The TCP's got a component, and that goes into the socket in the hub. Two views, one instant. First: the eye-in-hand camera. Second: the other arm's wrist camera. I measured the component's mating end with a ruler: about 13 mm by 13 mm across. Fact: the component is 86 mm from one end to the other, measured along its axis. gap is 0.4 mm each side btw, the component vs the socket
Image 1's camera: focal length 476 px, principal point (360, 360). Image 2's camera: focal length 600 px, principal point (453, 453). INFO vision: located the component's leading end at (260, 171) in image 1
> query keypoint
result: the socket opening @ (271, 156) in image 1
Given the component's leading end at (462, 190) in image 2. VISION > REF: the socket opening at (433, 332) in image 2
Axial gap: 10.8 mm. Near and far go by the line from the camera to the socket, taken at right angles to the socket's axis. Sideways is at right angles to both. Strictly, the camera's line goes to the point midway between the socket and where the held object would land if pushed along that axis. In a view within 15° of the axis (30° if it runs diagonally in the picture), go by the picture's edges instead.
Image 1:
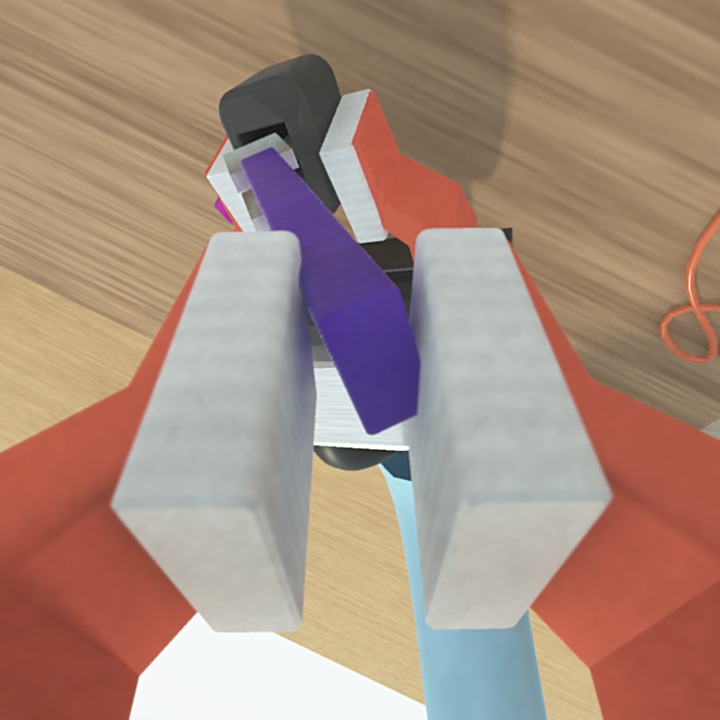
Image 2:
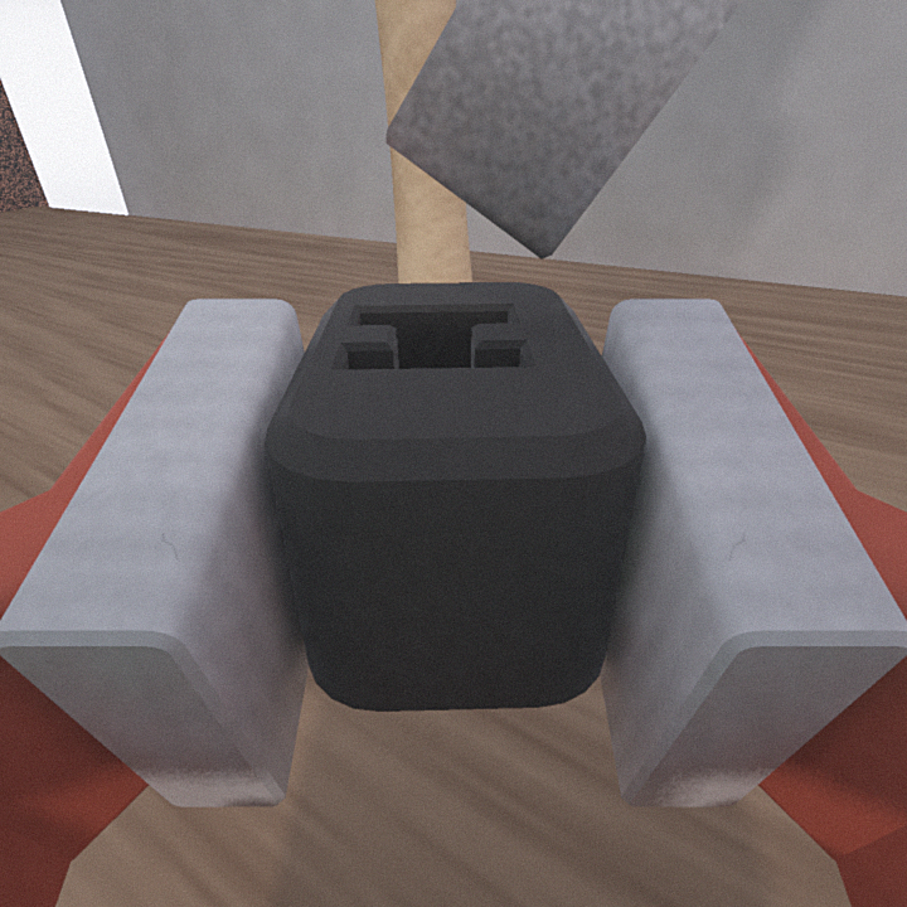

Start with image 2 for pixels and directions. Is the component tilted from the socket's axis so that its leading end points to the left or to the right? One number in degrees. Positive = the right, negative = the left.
-35

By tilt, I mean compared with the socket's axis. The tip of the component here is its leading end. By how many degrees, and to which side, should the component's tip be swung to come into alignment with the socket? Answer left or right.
35 degrees, right

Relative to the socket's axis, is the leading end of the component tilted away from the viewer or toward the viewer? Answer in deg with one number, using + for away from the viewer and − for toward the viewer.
-1

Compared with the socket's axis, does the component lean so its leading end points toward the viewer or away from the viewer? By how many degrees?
1 degree toward

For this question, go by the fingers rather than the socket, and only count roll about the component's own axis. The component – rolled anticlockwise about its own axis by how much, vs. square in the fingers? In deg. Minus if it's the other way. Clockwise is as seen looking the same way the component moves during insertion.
18

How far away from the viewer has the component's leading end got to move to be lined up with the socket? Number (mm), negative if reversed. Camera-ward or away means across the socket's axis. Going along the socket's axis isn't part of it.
0

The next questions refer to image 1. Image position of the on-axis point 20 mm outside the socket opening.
(235, 190)

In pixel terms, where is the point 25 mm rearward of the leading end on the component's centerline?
(277, 198)

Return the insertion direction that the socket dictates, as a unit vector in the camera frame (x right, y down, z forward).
[0.28, -0.68, 0.68]

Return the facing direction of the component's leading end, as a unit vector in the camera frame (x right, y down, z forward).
[-0.30, -0.53, 0.80]

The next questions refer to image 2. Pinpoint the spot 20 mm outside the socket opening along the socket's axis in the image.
(426, 39)

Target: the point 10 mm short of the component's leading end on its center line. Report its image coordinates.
(549, 57)

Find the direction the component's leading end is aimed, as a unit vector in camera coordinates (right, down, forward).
[-0.57, 0.71, 0.41]

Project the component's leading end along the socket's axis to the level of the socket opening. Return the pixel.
(462, 331)

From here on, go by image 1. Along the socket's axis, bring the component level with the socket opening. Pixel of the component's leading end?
(278, 154)
